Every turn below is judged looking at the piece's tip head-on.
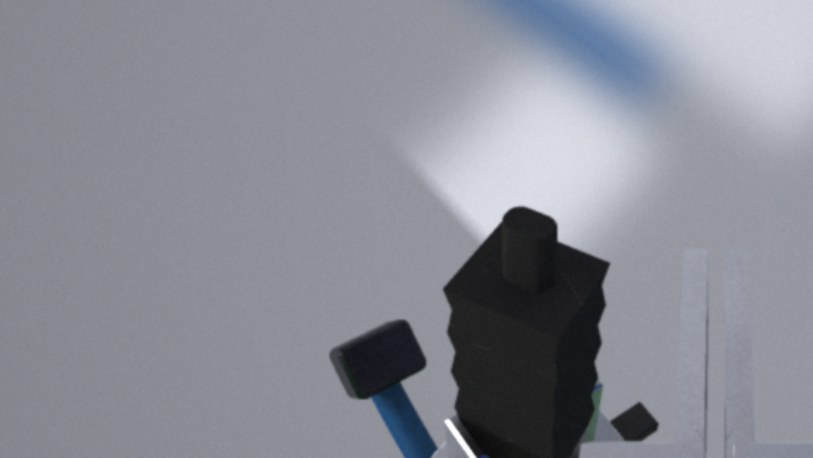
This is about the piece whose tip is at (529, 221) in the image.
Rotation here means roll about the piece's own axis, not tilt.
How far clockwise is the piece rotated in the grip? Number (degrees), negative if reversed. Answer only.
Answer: -26.8
